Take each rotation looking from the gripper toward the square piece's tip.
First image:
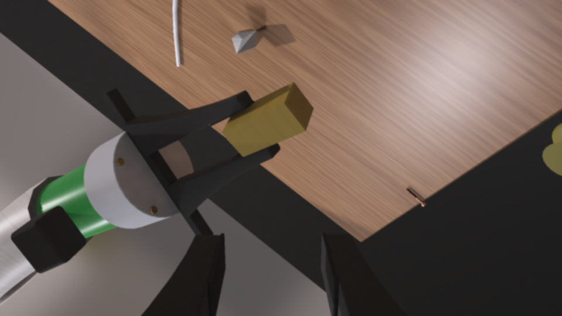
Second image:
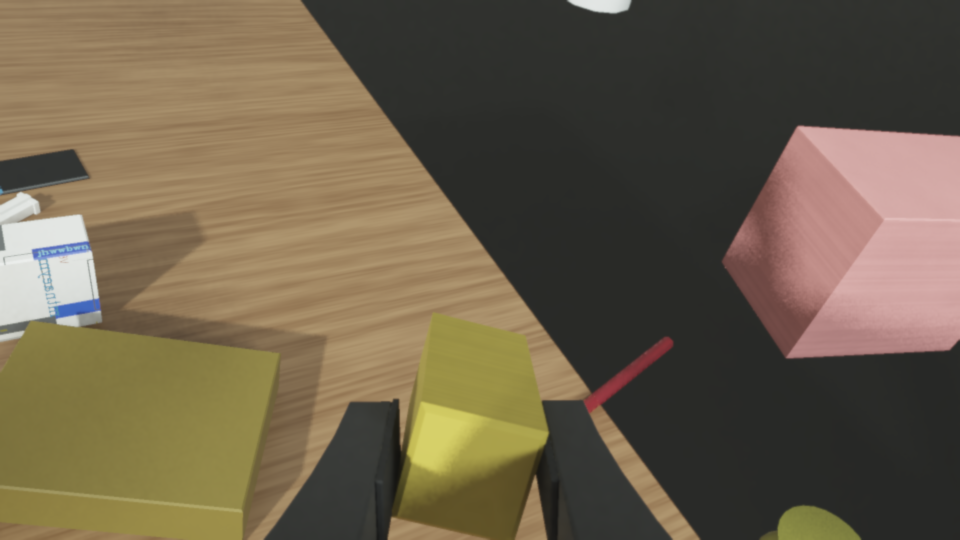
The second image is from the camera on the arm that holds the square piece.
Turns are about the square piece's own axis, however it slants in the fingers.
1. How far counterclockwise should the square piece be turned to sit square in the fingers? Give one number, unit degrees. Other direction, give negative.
+15
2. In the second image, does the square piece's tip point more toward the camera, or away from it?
away
